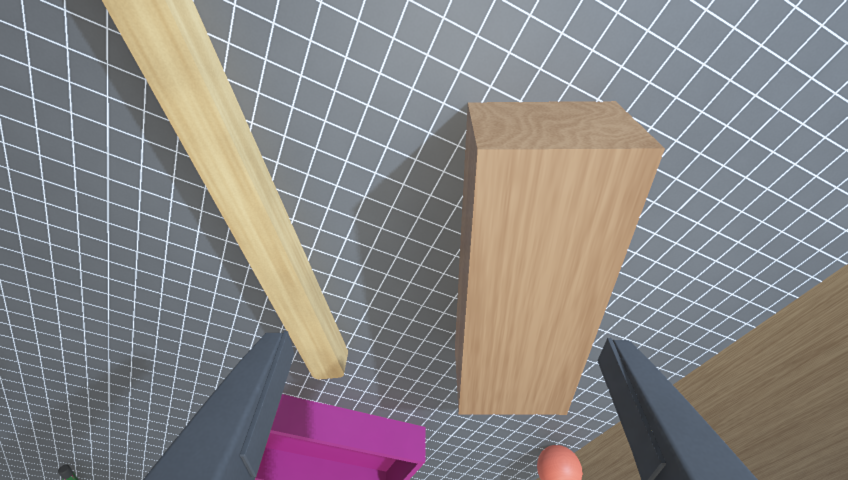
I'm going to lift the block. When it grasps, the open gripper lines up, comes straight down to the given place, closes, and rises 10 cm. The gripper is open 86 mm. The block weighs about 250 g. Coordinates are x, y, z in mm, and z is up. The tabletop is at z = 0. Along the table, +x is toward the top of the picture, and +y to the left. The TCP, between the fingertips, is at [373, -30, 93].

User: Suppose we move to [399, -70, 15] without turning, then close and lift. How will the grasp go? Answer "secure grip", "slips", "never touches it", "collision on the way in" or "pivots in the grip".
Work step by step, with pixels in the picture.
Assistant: Open fingertips: [434, 138] and [656, 142]
Their height above the table: 15 mm
Way in: clear.
The fingers overlap it by 29 mm from their tips.
Width at the pads: 59 mm
Once gripped, the pads press on it head-on.
Weight: about 250 g
Center of mass: [524, 282], 69 mm horizontally from the middle of where it's gripped
The pads can hold that.
Answer: secure grip

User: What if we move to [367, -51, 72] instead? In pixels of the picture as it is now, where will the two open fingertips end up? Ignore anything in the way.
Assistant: [375, 300] and [638, 305]

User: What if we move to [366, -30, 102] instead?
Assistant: [288, 385] and [605, 391]

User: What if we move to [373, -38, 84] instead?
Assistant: [325, 316] and [615, 322]

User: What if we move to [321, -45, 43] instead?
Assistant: [376, 326] and [567, 330]
